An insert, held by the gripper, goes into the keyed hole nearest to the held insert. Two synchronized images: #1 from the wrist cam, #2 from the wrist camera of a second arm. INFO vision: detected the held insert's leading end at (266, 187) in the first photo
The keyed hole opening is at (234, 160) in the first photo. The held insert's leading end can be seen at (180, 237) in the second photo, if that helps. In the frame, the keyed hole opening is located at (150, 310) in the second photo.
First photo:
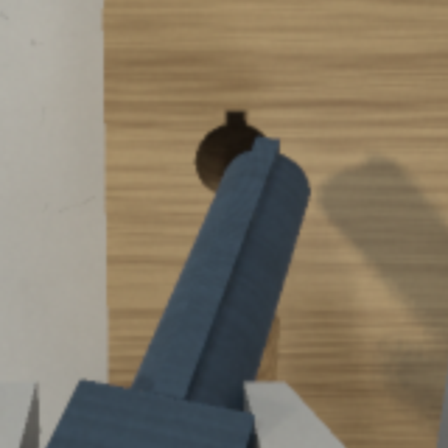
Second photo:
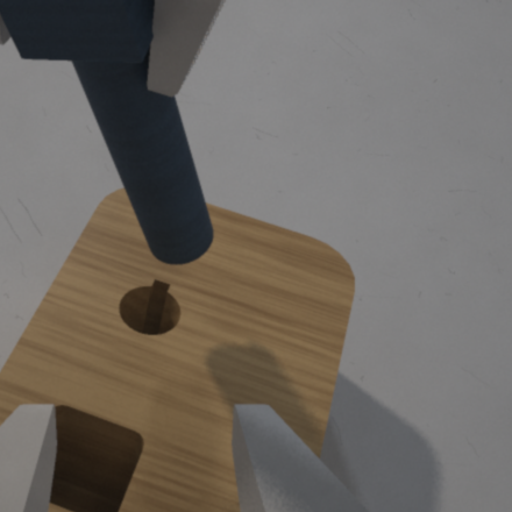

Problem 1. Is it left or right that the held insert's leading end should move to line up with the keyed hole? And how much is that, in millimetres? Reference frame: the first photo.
3.3 mm left

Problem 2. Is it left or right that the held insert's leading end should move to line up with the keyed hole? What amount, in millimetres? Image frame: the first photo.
3.3 mm left

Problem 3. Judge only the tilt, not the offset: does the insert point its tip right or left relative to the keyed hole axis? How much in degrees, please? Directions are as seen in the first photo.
20.8 degrees right

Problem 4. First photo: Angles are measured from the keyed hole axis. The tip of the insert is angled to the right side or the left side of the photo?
It is angled to the right side.

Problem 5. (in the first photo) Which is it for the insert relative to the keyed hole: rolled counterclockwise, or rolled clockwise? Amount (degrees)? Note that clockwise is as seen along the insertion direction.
0.0 degrees

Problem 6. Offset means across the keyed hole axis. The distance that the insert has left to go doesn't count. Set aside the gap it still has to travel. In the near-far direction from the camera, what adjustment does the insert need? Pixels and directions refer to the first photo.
Move it farther from the camera.

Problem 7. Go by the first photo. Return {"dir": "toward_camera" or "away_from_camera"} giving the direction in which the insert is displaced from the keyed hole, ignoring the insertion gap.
{"dir": "toward_camera"}

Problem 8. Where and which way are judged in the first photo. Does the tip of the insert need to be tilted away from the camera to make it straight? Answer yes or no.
yes
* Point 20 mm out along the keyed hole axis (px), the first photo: (247, 208)
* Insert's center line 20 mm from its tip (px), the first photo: (233, 276)
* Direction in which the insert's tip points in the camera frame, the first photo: [0.30, -0.57, 0.77]
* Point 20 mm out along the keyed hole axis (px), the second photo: (163, 241)
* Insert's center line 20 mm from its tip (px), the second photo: (155, 164)
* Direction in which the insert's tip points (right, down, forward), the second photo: [0.25, 0.55, 0.80]
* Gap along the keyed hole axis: 19.5 mm
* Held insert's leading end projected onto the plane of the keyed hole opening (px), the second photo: (166, 304)
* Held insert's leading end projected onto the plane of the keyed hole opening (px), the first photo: (251, 143)

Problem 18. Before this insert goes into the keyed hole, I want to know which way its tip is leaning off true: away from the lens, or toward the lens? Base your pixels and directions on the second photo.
Away from the lens

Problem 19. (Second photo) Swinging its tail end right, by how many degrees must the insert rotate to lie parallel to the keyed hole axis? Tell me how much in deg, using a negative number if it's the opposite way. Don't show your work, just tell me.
+19.4
